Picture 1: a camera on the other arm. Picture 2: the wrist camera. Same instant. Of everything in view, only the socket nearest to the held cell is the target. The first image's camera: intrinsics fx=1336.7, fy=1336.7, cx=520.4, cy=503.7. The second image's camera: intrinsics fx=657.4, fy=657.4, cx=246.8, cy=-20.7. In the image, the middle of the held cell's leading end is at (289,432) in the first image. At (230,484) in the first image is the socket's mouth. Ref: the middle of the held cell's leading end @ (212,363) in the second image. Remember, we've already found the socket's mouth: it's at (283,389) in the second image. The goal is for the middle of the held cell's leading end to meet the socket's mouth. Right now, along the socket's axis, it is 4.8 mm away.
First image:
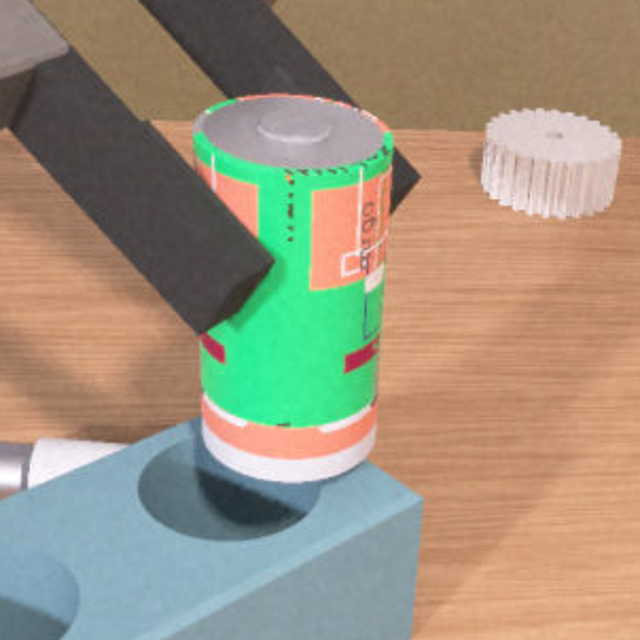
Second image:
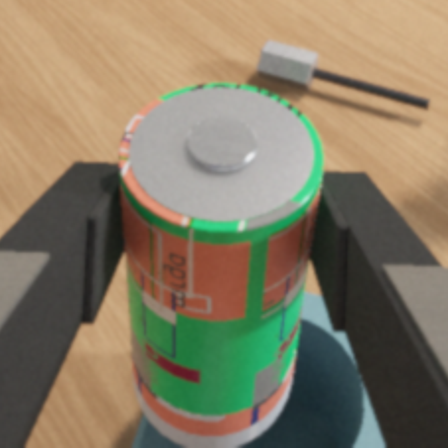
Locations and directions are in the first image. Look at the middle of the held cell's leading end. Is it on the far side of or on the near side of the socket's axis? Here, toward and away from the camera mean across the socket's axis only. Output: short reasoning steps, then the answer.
The first image: tip at (289,432), socket at (230,484)
The second image: tip at (212,363), socket at (283,389)
Let g be the gap along the axis, d the offset away from the first image's camera, and s the offset to the right in the first image
s ≈ 11.1 mm
In the first image it looks 9.9 mm out along the axis: 0.8 g + 0.61 d - 0.02 s = 9.9
In the second image it looks 1.8 mm out along the axis: 0.48 g - 0.66 d + 0.57 s = 1.8
Solving: g = 4.8 mm, d = 10.3 mm
Answer: far side
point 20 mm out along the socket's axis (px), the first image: (228,395)
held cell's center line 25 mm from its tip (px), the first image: (291,319)
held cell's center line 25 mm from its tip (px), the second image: (216,286)
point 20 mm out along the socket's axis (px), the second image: (291,332)
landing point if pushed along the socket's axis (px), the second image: (212,376)
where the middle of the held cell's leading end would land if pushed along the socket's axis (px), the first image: (289,452)
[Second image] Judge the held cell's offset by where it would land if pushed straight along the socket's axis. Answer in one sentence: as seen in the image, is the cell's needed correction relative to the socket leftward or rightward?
Its needed correction is rightward.
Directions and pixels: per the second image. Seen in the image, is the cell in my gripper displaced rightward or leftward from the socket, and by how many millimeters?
Leftward, 15.2 mm
